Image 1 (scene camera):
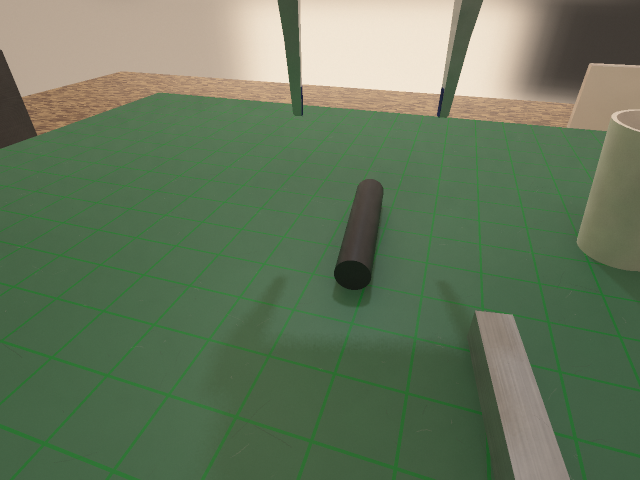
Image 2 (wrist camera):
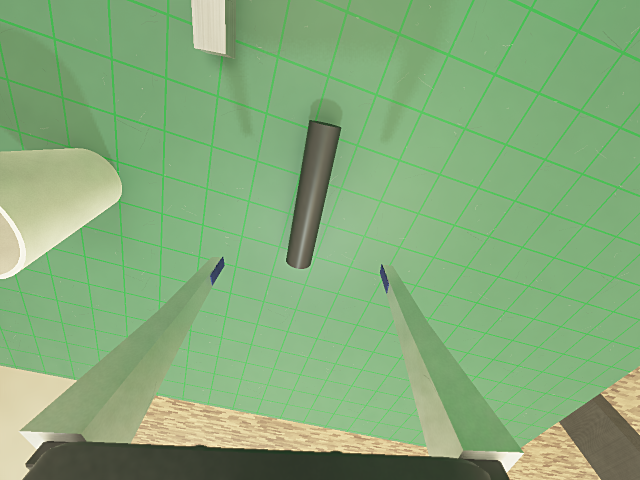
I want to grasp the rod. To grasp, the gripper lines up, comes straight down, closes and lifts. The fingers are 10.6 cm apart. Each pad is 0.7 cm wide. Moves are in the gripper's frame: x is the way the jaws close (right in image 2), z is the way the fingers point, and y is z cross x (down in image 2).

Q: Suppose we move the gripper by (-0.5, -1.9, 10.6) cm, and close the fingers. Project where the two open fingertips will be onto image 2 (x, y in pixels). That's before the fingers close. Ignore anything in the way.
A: (253, 187) and (358, 192)

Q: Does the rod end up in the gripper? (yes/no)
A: yes

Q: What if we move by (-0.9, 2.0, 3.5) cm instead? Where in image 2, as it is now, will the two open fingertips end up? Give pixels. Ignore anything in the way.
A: (231, 257) and (358, 263)

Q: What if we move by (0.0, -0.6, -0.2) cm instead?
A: (222, 255) and (382, 262)

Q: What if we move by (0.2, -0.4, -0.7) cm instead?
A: (223, 262) and (387, 270)

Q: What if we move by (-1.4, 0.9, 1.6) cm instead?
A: (214, 258) and (356, 265)

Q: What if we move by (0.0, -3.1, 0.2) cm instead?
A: (218, 217) and (387, 225)

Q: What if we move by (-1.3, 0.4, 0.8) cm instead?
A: (209, 258) and (358, 265)

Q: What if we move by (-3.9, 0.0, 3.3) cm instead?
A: (188, 235) and (322, 241)
